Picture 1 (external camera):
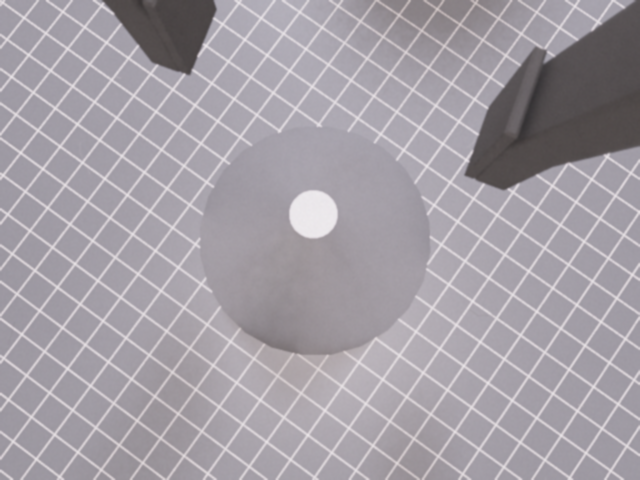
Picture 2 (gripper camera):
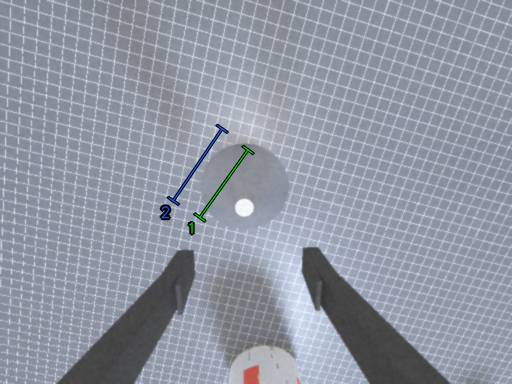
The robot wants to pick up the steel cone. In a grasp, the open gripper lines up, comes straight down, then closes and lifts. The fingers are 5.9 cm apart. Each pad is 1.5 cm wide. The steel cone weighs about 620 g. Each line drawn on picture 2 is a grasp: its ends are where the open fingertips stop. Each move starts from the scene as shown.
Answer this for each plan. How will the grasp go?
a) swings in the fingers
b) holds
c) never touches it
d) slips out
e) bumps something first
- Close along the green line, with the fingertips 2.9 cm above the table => d
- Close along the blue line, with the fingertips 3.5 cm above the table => c
